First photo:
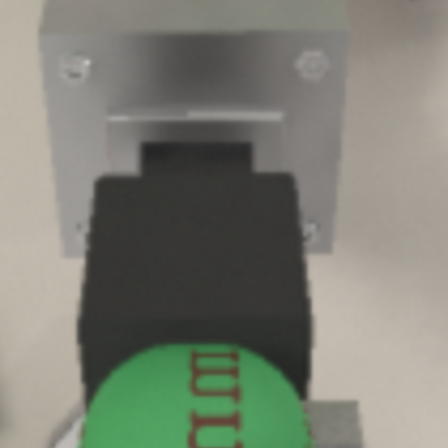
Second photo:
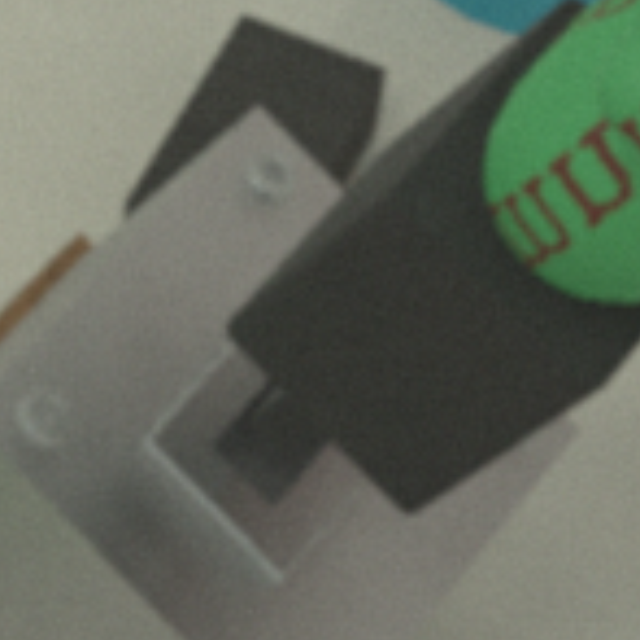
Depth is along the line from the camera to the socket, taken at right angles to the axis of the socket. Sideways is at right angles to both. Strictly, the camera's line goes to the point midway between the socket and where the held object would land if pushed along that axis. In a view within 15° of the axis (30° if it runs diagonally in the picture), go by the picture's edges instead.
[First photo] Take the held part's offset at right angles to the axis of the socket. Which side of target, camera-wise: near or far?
Near.
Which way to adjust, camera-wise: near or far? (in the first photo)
Far.
